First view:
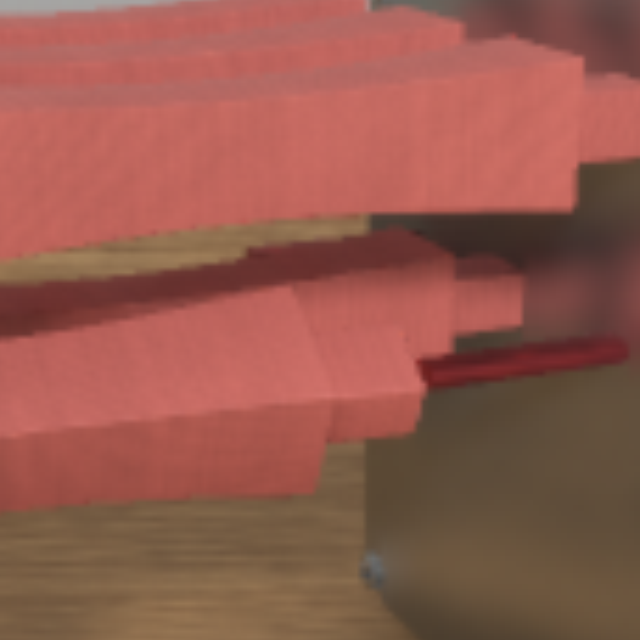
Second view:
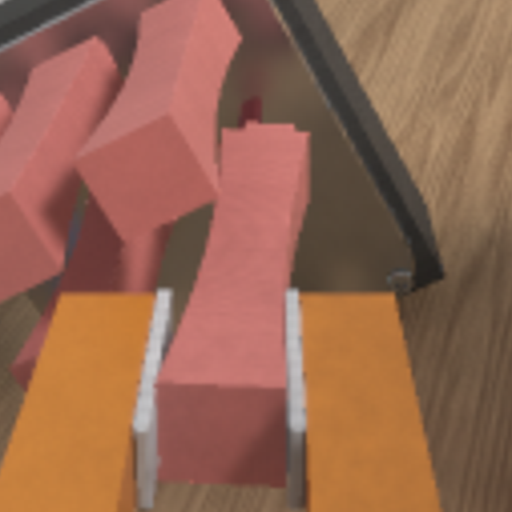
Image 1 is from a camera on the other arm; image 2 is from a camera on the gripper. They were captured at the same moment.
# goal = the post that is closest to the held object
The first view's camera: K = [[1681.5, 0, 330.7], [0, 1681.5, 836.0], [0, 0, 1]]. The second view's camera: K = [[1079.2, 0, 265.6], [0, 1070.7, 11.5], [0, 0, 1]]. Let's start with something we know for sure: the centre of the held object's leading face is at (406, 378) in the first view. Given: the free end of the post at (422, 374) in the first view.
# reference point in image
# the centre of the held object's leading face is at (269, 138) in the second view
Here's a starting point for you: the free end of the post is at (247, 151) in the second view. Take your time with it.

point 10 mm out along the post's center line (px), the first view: (336, 387)
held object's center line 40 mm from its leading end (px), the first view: (20, 425)
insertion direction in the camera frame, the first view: [0.92, -0.22, 0.33]
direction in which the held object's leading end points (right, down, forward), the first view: [0.94, -0.19, 0.28]
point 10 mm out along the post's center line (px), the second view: (244, 173)
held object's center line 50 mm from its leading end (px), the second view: (245, 287)
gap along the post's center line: 0.48 cm
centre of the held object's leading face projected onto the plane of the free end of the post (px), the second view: (269, 128)
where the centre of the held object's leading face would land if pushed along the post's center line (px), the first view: (448, 372)
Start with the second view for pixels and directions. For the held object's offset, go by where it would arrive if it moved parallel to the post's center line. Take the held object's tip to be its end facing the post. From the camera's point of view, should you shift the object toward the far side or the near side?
The far side
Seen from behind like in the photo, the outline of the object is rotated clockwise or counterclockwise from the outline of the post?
clockwise
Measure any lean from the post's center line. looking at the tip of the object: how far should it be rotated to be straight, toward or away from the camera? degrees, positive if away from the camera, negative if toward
+2°
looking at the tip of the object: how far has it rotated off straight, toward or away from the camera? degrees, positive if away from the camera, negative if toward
-2°
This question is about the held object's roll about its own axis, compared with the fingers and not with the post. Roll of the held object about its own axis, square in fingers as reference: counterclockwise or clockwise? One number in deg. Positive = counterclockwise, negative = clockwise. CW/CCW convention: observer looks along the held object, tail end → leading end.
0
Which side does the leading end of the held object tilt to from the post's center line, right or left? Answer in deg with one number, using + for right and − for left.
3
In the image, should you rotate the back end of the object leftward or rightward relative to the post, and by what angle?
Rightward, 3°
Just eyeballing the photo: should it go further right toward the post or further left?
It should go further left.
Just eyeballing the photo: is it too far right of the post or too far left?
It's too far right.
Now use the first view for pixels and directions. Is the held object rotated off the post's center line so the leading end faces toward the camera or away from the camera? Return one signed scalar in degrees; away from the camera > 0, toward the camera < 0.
-3
